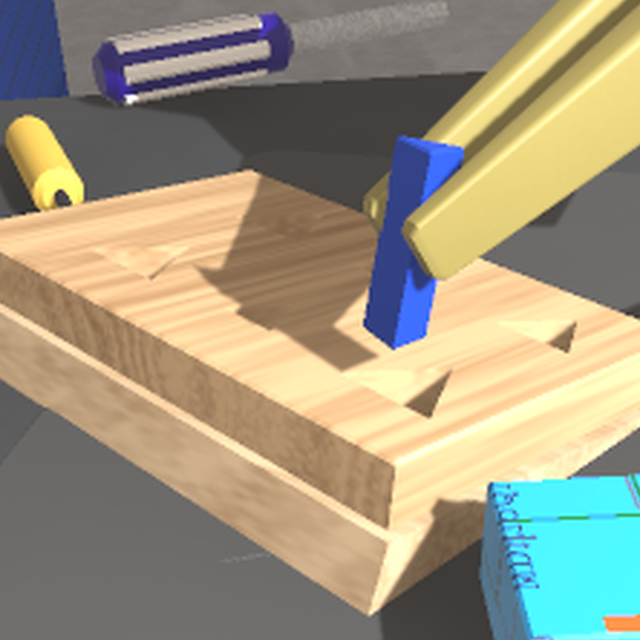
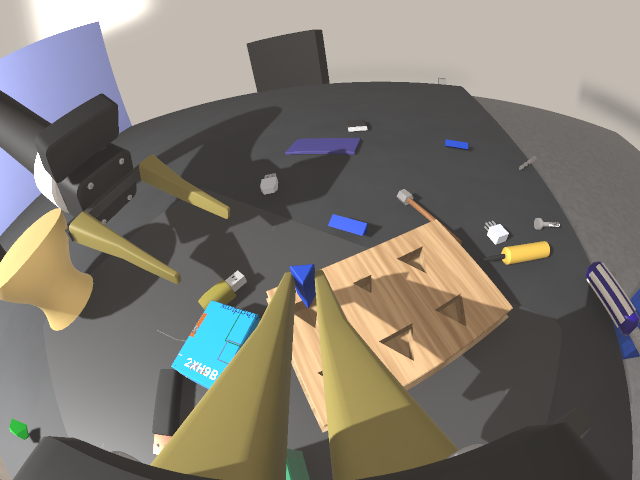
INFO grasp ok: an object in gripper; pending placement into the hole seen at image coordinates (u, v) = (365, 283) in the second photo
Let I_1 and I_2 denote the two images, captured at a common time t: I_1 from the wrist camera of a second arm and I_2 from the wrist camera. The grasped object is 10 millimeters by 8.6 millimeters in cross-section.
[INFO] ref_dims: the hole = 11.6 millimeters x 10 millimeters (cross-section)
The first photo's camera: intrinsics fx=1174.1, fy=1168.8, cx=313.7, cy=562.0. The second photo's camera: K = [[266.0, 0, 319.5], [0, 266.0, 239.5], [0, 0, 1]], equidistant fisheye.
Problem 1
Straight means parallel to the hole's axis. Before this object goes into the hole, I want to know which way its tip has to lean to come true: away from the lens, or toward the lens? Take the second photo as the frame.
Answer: Toward the lens

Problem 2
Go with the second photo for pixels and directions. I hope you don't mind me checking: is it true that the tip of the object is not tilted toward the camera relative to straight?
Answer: Yes

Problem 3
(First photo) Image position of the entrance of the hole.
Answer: (262, 315)

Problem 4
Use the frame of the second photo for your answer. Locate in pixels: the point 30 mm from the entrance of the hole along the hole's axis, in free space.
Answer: (369, 248)

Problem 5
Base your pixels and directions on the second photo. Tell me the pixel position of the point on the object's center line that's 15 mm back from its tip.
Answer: (305, 285)

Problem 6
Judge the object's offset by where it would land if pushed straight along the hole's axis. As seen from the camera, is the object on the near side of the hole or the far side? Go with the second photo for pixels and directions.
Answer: near

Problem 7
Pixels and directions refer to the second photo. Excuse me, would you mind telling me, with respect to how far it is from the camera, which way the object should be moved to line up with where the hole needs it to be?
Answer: Farther from the camera

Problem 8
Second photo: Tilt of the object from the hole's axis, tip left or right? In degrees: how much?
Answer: Left, 3°

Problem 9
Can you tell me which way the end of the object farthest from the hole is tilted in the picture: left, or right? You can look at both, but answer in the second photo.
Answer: Right

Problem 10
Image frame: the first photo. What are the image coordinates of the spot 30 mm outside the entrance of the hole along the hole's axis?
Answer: (271, 138)

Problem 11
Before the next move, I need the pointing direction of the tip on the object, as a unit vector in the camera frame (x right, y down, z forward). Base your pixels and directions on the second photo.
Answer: [0.03, 0.56, 0.83]

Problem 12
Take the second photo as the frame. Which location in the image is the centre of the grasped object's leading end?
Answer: (307, 298)

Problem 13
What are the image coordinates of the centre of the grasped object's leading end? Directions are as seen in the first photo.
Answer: (393, 339)

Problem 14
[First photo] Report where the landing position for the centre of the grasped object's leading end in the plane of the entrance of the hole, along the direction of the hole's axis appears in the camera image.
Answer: (388, 383)

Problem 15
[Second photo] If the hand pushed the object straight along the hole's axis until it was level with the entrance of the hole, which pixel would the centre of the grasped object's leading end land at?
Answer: (309, 304)

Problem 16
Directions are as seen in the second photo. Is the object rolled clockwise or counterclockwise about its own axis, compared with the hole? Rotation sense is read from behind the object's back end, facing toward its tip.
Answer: Clockwise

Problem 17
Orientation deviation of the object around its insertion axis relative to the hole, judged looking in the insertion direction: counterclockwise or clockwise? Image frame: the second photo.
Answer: clockwise

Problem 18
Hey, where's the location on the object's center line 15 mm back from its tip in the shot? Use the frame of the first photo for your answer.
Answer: (412, 243)
